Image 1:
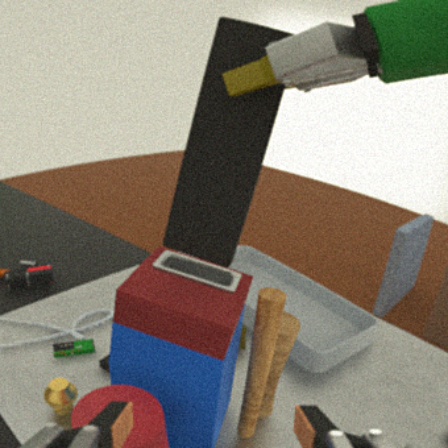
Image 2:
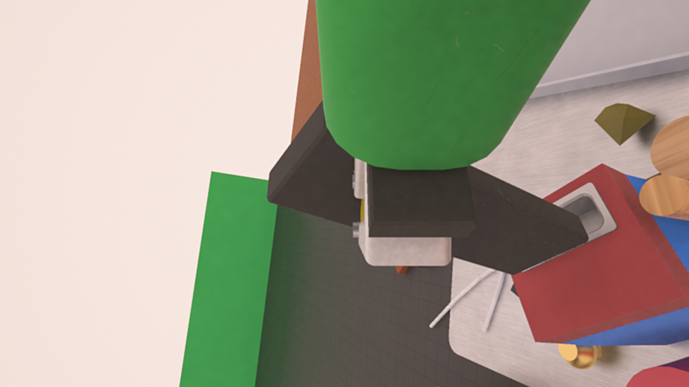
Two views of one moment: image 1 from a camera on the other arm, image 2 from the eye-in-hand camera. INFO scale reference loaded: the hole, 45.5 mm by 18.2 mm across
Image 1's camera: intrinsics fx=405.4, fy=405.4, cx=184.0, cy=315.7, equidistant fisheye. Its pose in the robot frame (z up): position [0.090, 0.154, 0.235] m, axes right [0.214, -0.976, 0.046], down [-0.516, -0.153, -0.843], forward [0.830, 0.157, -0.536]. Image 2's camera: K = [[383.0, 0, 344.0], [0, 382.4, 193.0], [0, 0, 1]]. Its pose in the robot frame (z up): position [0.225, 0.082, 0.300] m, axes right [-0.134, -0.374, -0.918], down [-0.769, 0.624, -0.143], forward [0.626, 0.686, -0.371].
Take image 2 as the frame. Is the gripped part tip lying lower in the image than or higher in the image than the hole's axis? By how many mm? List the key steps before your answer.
Tip at (543, 246), hole at (553, 229)
Gap along the axis ≈ 16.7 mm
Pushed straight in, it lands at (563, 251)
Its miss has a component of 18.8 px toward the bottom of the picture
Scale that way ≈ 1.95 px/mm
Offset = 18.8 / 1.95 = 9.6 mm
Final answer: Lower, 9.6 mm
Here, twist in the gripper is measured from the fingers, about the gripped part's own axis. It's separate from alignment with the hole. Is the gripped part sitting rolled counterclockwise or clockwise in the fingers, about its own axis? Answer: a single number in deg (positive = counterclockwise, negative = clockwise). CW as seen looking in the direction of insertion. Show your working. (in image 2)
Across its tip, its midline runs from (510, 263) to (582, 228)
Square in the fingers, that would run from (508, 257) to (585, 234)
So it's rolled about 9° counterclockwise
Final answer: 9
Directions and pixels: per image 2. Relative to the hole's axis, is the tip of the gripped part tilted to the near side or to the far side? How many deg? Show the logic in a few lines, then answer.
If it were straight, the gripped part would be seen about 33° from end-on
It's seen about 35° from end-on
Its back end leans 35 - 33 = 2° to the far side, so its tip points to the near side
Final answer: Near side, 2°
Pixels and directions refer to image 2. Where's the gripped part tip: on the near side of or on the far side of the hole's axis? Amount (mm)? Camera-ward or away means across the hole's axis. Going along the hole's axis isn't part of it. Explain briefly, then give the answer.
Image 2: tip at (543, 246), hole at (553, 229)
Image 1: tip at (197, 253), hole at (198, 269)
Let g be the gap along the axis, d the offset away from image 2's camera, and s the offset downward in image 2
s ≈ 9.7 mm
In image 2 it looks 1.8 mm out along the axis: 0.54 g + 0.84 d - 0.03 s = 1.8
In image 1 it looks 9.0 mm out along the axis: 0.89 g + 0.36 d - 0.29 s = 9.0
Solving: g = 16.6 mm, d = -8.2 mm
Final answer: Near side, 8.2 mm
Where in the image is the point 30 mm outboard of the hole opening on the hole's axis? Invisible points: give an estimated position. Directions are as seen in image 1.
(208, 226)
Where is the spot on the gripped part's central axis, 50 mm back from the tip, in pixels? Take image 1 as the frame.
(219, 173)
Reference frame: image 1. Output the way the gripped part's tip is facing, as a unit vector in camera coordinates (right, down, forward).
[-0.23, 0.83, 0.51]
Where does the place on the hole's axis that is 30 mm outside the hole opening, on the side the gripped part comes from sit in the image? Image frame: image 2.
(517, 218)
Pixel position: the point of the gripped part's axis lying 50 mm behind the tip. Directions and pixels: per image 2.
(472, 220)
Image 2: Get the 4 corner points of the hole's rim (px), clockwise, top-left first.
(512, 234), (587, 192), (604, 224), (524, 263)
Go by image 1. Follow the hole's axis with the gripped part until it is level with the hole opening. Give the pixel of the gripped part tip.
(192, 277)
